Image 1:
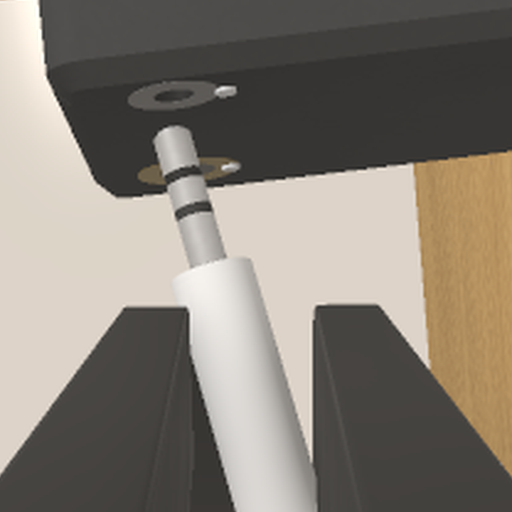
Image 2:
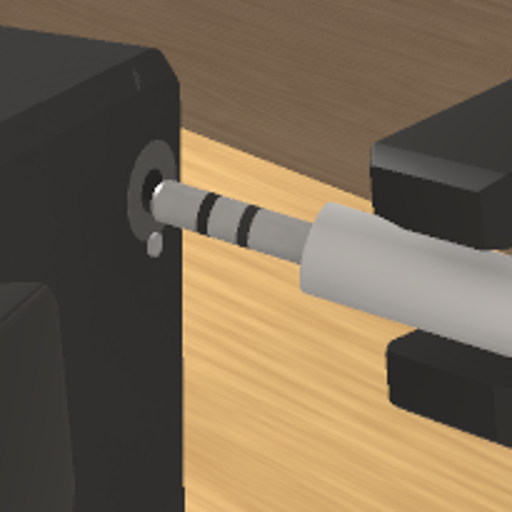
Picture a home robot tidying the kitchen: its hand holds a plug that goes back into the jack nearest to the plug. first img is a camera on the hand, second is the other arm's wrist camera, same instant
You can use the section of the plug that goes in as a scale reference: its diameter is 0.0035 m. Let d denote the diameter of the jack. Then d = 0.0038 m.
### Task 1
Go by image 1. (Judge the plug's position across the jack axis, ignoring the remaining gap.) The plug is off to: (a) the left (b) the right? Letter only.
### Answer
a
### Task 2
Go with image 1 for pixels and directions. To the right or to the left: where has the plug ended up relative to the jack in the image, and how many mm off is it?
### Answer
To the left, 0.7 mm
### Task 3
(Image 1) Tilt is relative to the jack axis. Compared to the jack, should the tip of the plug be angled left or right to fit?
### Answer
Right.
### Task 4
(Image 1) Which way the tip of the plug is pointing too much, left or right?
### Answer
It points too much to the left.
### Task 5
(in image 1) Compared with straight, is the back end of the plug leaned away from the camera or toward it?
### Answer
Toward the camera
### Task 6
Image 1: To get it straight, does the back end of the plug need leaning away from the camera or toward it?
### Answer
Away from the camera
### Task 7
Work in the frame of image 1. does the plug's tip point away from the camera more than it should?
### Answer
yes
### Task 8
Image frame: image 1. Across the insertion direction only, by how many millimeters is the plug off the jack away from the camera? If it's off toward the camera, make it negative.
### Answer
+3.5 mm
